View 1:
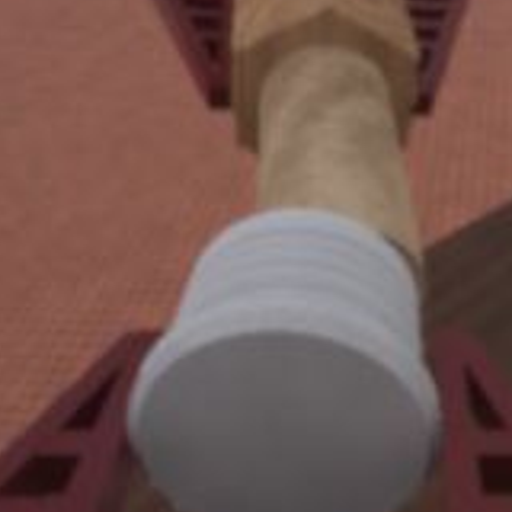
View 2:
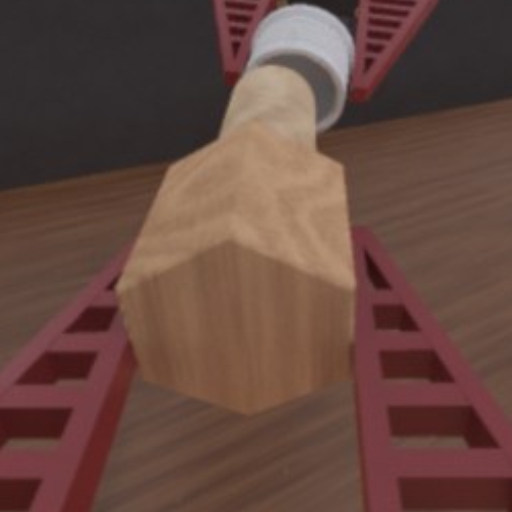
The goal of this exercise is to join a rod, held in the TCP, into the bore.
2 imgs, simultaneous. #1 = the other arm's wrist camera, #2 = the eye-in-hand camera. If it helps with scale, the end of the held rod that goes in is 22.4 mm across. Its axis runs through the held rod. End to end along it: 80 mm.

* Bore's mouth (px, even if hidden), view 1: (303, 309)
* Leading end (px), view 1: (342, 294)
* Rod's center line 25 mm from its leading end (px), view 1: (331, 180)
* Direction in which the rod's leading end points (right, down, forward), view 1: [0.10, 0.67, -0.74]
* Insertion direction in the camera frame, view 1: [0.00, 0.52, -0.85]
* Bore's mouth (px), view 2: (292, 95)
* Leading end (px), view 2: (273, 105)
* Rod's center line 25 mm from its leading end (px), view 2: (267, 149)
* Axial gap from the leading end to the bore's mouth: 4.7 mm
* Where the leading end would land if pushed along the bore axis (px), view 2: (276, 96)
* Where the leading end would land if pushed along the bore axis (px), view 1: (340, 315)

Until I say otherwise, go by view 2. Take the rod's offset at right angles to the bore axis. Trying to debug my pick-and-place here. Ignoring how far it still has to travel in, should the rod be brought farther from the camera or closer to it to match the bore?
Closer

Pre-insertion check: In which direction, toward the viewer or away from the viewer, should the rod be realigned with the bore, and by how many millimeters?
Toward the viewer, 1.8 mm

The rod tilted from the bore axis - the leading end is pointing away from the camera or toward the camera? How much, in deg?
11° away

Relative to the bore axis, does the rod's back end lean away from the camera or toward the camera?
Toward

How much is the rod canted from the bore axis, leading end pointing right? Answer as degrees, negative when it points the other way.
-4

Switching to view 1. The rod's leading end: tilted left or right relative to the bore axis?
Right

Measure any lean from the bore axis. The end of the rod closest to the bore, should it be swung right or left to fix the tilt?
It should be swung left.

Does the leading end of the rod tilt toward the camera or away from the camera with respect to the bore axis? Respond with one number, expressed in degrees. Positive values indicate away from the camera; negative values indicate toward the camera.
10

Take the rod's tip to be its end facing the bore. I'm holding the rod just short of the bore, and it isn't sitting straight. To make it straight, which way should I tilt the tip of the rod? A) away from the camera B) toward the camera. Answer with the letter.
B
